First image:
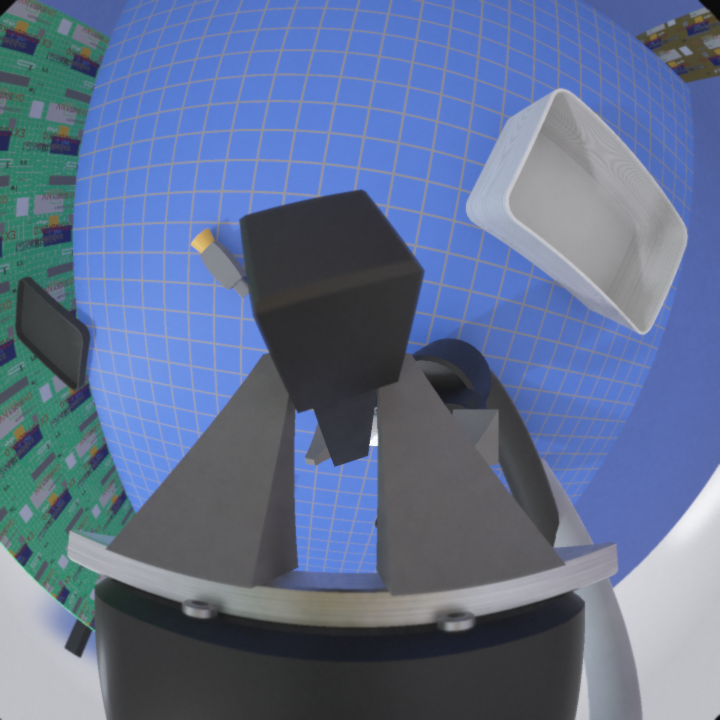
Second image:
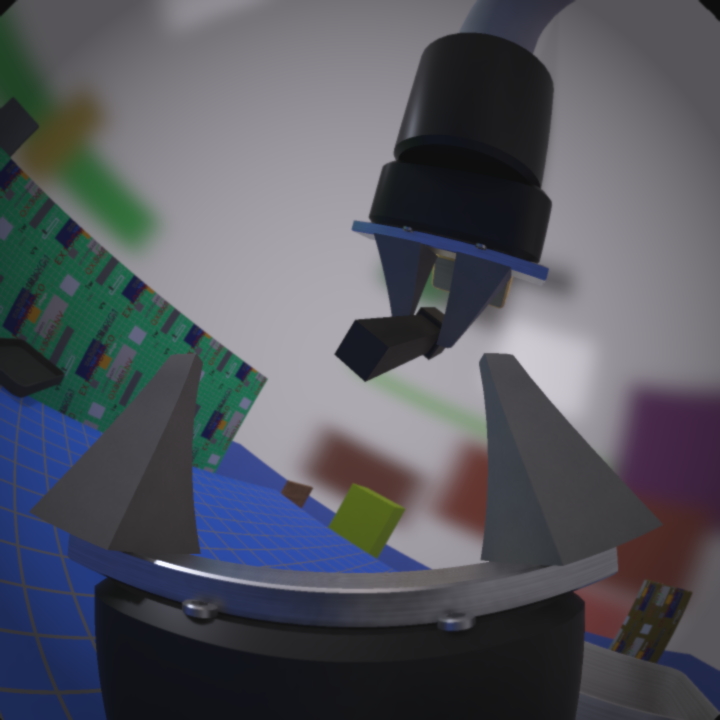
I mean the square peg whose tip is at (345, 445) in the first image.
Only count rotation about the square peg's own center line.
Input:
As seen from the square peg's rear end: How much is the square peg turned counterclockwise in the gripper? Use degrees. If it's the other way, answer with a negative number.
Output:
+19
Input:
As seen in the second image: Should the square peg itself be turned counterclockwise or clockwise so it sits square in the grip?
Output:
counterclockwise
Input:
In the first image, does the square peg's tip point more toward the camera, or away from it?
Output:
away
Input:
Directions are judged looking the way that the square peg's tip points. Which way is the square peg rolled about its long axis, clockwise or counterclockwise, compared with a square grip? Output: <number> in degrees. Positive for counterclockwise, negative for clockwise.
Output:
+19
